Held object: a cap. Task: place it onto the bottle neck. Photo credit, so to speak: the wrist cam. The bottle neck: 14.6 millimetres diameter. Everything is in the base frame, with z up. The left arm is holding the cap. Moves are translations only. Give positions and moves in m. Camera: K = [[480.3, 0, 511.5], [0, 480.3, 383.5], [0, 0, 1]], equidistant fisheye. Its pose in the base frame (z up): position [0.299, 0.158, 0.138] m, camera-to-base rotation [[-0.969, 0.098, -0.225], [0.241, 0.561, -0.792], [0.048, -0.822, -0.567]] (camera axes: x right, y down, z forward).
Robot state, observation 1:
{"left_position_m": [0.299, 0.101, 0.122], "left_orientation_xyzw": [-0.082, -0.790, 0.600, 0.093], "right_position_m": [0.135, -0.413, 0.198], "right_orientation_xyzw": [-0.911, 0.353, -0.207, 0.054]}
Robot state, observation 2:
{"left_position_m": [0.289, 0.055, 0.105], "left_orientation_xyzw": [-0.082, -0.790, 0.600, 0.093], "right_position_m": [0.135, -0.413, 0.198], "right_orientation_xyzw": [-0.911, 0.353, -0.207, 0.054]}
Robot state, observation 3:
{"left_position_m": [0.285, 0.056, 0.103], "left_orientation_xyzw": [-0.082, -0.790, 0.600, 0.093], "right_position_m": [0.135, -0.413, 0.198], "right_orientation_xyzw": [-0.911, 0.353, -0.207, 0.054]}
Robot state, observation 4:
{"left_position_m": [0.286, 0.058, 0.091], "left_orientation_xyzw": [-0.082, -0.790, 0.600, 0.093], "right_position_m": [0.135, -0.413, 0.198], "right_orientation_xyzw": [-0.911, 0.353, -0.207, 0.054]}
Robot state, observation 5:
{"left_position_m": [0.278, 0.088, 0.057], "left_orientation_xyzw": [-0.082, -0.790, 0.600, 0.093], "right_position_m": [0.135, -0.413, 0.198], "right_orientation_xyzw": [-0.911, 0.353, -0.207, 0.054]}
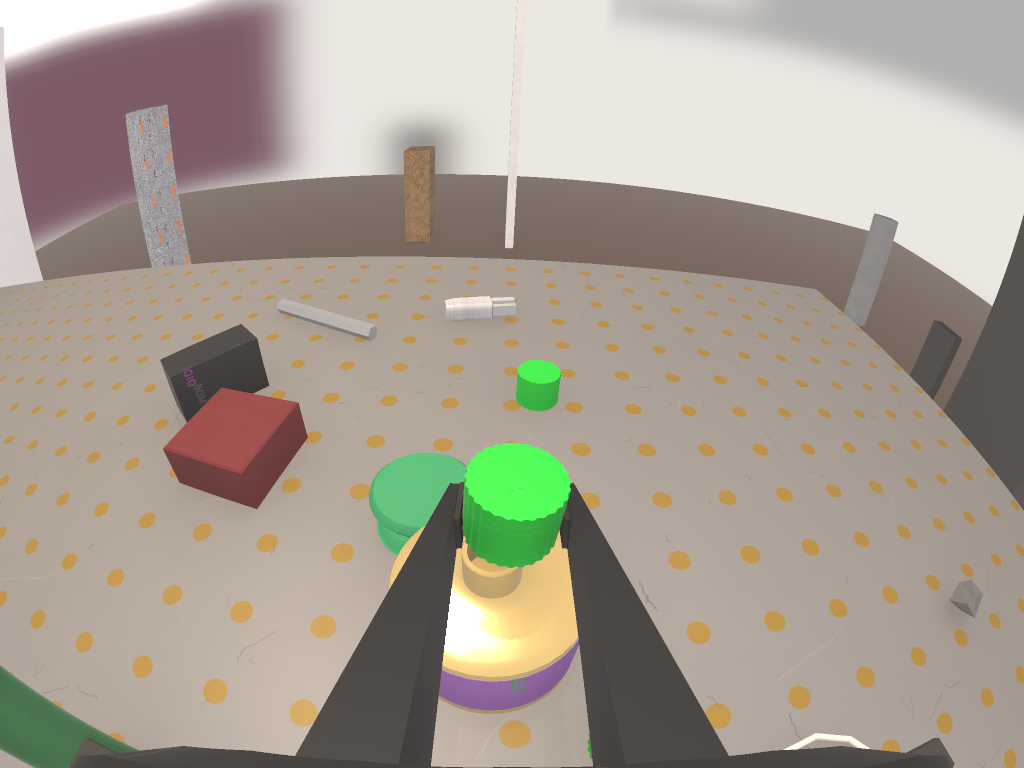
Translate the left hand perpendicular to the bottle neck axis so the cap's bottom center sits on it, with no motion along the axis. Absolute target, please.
[0.281, 0.086, 0.057]
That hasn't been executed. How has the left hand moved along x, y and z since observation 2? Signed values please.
[-0.011, 0.033, -0.048]
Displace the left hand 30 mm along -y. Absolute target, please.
[0.278, 0.058, 0.057]
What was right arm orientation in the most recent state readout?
[-0.911, 0.353, -0.207, 0.054]
